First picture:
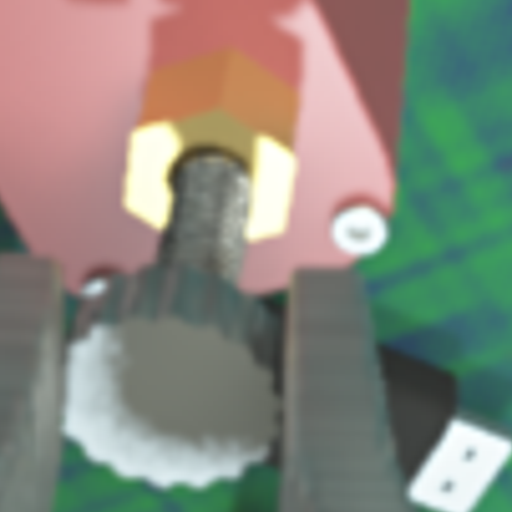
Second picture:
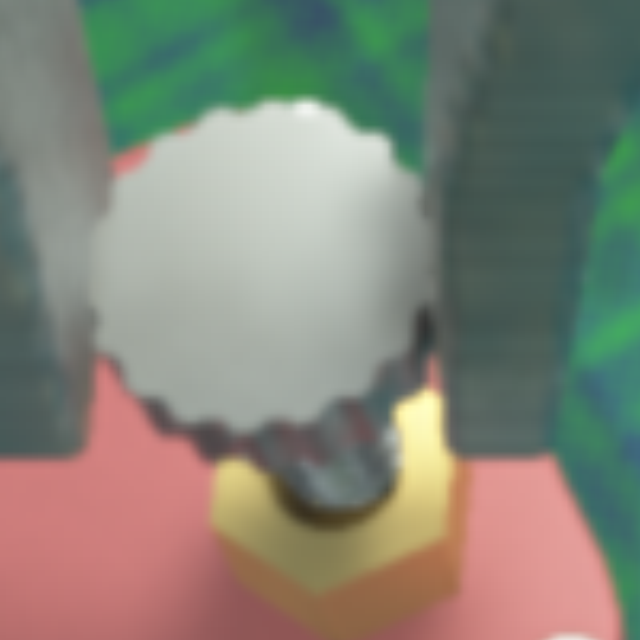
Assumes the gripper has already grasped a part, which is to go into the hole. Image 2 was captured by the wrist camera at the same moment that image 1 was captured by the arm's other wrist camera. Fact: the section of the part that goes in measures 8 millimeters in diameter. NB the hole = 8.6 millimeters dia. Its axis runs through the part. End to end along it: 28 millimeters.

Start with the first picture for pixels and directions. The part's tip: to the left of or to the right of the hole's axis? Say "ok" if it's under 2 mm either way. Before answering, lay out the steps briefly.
Tip at (215,189), hole at (209,181)
Gap along the axis ≈ 1.6 mm
Pushed straight in, it lands at (217,179)
Its miss has a component of 7.5 px to the right
Scale that way ≈ 10.78 px/mm
Offset = 7.5 / 10.78 = 0.7 mm
Answer: ok

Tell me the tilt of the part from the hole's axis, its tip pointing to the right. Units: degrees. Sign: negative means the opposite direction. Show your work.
Tip at (215,189)
20 mm back along its center line: (182,335)
If it were straight, that would be at (188,330)
The difference has a component of 4.5 px to the left
At about 11.76 px/mm, that's 4.5 / 11.76 = 0.4 mm
Its tail end leans asin(0.4 / 20) = 1° that way, so its tip points to the right
Answer: 1

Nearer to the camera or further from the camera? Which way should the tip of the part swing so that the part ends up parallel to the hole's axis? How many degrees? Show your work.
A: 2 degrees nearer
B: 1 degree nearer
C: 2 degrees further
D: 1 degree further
Tip at (215,189)
20 mm back along its center line: (182,335)
If it were straight, that would be at (188,330)
The difference has a component of 5.6 px further from the camera
At about 8.93 px/mm, that's 5.6 / 8.93 = 0.6 mm
Its tail end leans asin(0.6 / 20) = 2° that way, so its tip points nearer to the camera
Answer: C

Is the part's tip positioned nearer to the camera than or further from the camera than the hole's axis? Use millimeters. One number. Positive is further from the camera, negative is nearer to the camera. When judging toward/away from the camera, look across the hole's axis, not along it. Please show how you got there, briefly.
The first picture: tip at (215,189), hole at (209,181)
The second picture: tip at (342,450), hole at (334,466)
Let g be the gap along the axis, d the offset away from the first picture's camera, and s the offset to the right in the first picture
s ≈ 0.7 mm
In the first picture it looks 0.6 mm out along the axis: 0.61 g + 0.8 d = 0.6
In the second picture it looks 0.7 mm out along the axis: 0.4 g - 0.81 d - 0.43 s = 0.7
Solving: g = 1.6 mm, d = -0.5 mm
Answer: -0.5

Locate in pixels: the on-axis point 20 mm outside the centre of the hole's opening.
(181,320)

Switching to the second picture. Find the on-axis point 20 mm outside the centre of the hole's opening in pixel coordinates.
(286,333)

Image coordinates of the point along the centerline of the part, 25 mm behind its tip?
(270,288)

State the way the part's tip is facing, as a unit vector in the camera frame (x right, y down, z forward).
[0.09, 0.42, 0.90]

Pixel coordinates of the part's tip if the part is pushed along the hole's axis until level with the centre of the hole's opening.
(346,460)

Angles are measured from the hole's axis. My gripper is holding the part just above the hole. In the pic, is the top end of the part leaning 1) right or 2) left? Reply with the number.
2

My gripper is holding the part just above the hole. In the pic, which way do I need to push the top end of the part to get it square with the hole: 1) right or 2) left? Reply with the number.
1
